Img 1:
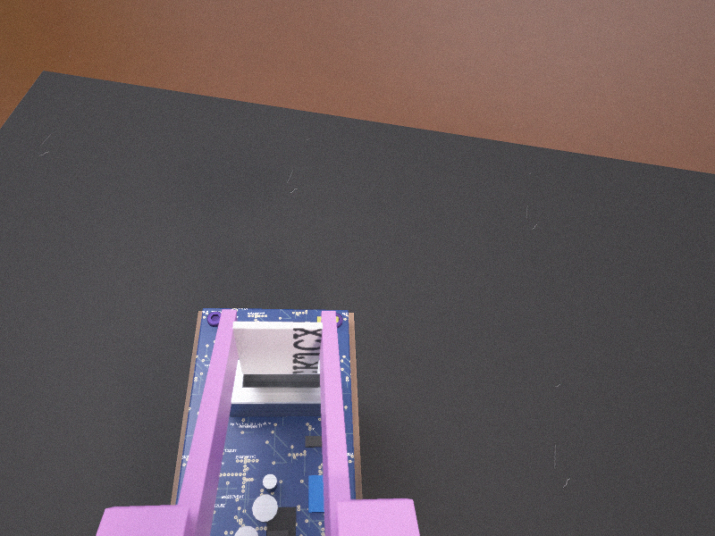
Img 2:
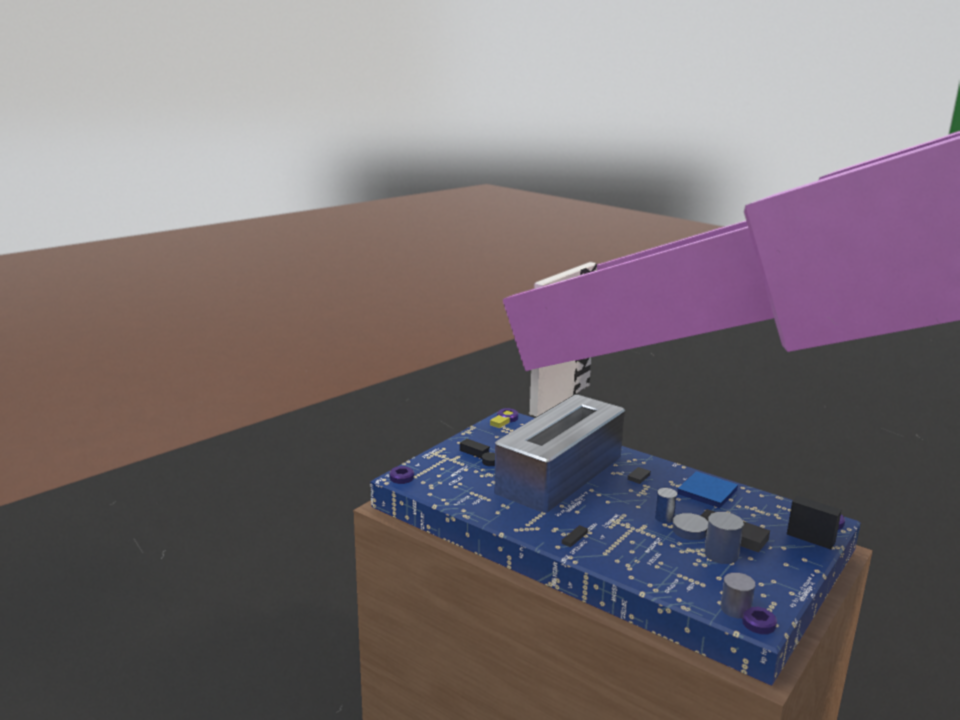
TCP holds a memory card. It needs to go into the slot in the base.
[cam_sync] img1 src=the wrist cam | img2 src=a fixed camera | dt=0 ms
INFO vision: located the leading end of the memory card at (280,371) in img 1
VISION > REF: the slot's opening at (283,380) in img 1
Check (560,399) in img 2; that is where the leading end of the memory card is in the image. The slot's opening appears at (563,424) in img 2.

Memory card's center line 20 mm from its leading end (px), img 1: (279,344)
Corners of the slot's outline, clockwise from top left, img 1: (243,374), (322,374), (322,386), (242,387)
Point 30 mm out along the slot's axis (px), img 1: (282,340)
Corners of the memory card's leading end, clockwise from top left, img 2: (529,414), (582,384), (589,386), (537,417)
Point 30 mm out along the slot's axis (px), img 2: (569,308)
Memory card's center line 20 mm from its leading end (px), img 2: (564,322)
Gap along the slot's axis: 6.8 mm
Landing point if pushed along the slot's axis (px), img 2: (559,424)
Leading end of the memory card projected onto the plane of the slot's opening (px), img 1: (280,379)
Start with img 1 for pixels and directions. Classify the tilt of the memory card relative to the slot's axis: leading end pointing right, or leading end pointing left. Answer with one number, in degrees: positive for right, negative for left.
0
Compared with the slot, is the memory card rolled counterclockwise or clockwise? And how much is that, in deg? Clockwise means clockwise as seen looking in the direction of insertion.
0 degrees
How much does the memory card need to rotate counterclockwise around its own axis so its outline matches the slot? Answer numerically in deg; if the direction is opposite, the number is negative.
0
